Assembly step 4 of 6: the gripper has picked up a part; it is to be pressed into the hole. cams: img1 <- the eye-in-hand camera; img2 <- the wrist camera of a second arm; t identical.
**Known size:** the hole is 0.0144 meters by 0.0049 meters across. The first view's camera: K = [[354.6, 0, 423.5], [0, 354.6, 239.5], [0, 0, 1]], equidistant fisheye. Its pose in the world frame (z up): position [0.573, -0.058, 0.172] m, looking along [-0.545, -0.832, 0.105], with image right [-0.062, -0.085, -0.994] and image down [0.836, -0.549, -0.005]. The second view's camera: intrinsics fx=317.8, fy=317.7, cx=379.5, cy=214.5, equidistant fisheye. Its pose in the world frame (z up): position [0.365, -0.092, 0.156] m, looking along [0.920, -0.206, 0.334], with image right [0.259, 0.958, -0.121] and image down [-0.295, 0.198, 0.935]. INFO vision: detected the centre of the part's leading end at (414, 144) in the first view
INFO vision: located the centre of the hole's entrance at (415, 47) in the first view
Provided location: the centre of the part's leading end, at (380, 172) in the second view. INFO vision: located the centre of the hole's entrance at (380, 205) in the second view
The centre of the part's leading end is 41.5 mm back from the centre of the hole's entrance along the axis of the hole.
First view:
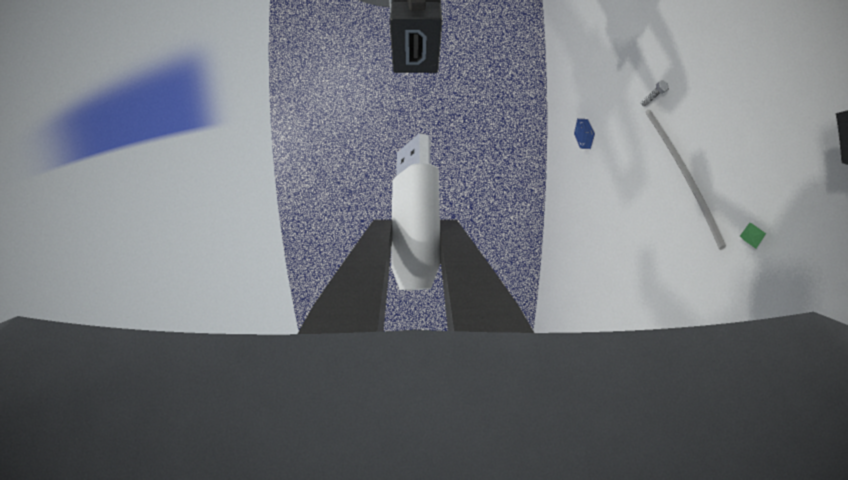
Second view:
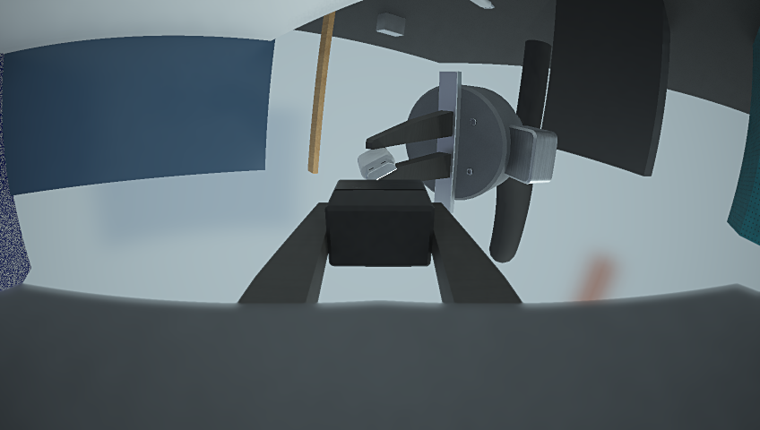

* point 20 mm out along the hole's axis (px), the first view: (415, 88)
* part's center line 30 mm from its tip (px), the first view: (414, 250)
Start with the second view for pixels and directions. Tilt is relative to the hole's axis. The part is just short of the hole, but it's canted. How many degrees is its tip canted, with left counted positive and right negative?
-8°
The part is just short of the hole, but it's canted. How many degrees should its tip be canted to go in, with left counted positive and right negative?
+8°
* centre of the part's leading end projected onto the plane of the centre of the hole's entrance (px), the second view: (380, 205)
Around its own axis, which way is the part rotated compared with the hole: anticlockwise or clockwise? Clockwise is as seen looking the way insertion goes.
clockwise
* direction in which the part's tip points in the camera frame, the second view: [0.13, 0.38, -0.92]
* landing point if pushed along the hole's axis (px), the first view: (415, 47)
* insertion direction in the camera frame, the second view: [0.00, 0.38, -0.93]
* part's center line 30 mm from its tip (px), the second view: (373, 158)
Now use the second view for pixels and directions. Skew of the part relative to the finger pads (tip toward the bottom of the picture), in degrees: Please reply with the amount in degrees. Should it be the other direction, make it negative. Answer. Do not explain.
0
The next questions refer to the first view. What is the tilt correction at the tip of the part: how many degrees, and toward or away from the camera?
8° away from the camera
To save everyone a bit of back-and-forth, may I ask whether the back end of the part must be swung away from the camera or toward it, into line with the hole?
Toward
